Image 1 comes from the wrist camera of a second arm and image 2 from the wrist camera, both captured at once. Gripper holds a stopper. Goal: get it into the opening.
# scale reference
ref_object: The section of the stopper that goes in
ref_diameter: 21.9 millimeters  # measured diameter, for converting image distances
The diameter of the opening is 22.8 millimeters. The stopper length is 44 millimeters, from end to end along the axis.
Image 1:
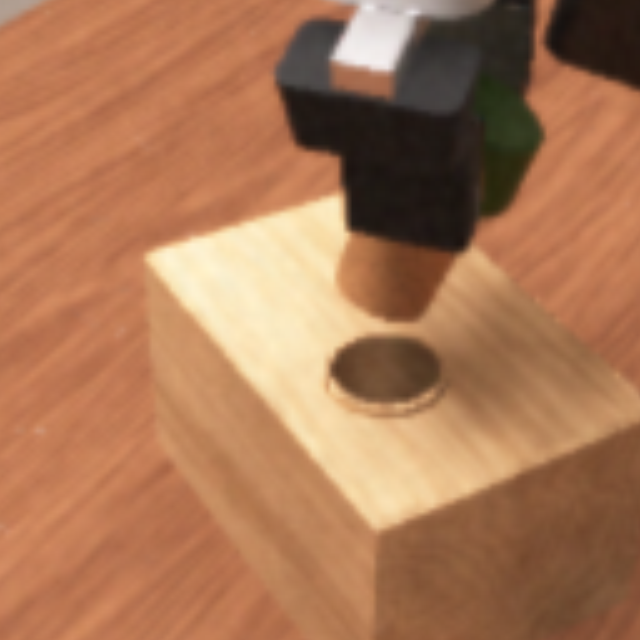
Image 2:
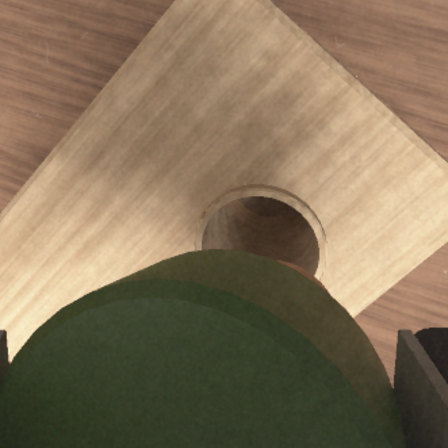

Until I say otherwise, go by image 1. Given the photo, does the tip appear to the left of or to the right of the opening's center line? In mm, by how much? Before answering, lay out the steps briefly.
Tip at (380, 291), opening at (385, 368)
Gap along the axis ≈ 21.8 mm
Pushed straight in, it lands at (377, 379)
Its miss has a component of 7.2 px to the left
Scale that way ≈ 4.94 px/mm
Offset = 7.2 / 4.94 = 1.5 mm
Answer: Left, 1.5 mm

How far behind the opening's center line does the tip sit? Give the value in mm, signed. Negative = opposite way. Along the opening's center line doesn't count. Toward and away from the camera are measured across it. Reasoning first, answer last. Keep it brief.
Image 1: tip at (380, 291), opening at (385, 368)
Image 2: tip at (275, 325), opening at (259, 251)
Let g be the gap along the axis, d the offset away from image 1's camera, and s the offset to the right in image 1
s ≈ -1.5 mm
In image 1 it looks 14.7 mm out along the axis: 0.78 g + 0.62 d = 14.7
In image 2 it looks 4.0 mm across the axis (right is positive): -0.93 d - 0.37 s = 4.0
Solving: g = 21.8 mm, d = -3.7 mm
Answer: -3.7

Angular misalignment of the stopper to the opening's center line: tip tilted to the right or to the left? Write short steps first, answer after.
Tip at (380, 291)
10 mm back along its center line: (399, 250)
If it were straight, that would be at (382, 248)
The difference has a component of 17.5 px to the right
At about 5.26 px/mm, that's 17.5 / 5.26 = 3.3 mm
Its tail end leans asin(3.3 / 10) = 19° that way, so its tip points to the left
Answer: Left

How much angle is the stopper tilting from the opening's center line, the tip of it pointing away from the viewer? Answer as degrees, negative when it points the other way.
-3
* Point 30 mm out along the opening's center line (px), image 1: (390, 245)
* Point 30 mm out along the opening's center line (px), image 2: (243, 358)
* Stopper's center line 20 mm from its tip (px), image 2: (246, 380)
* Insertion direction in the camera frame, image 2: [0.18, -0.20, 0.96]
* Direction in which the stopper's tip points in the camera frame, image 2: [0.30, 0.12, 0.95]
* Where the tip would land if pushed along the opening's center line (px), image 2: (279, 255)

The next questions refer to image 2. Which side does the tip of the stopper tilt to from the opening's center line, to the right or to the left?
Right
